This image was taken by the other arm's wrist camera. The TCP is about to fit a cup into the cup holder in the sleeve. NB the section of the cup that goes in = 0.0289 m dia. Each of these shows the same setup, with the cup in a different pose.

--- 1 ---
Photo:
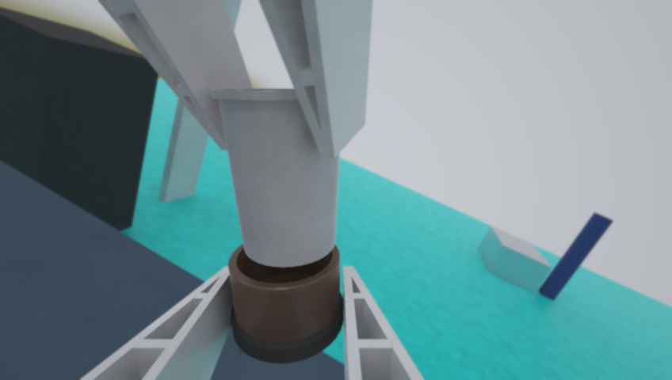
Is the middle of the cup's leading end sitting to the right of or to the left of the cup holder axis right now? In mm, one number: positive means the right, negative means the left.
+1.9
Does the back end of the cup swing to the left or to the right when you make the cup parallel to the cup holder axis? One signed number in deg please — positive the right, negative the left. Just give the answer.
0
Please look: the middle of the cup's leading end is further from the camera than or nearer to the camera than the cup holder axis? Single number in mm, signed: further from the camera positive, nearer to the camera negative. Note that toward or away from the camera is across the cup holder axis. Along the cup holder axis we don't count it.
-4.3
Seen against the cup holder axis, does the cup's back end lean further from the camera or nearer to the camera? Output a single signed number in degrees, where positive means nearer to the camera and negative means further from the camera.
0
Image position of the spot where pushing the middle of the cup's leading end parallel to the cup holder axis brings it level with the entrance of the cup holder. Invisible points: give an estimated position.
(291, 260)

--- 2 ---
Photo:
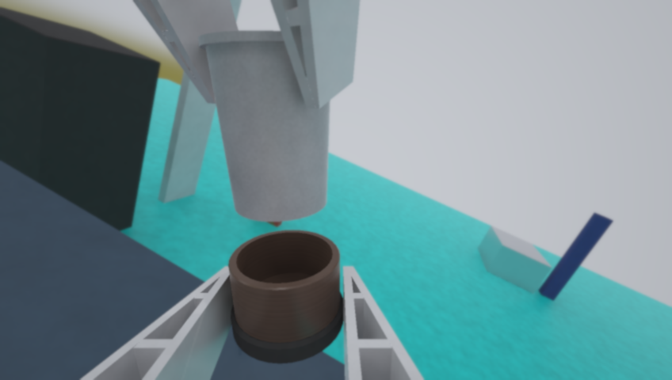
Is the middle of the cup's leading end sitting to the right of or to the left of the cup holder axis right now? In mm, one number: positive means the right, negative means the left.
-0.2
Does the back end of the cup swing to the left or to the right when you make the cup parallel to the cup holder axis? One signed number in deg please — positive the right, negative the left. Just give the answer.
0
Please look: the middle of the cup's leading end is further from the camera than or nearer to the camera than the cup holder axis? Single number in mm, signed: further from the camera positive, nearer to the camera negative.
-0.1
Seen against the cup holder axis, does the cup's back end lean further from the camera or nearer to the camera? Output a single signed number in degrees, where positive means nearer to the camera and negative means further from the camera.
0
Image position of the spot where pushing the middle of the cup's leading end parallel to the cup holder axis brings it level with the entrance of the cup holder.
(285, 254)
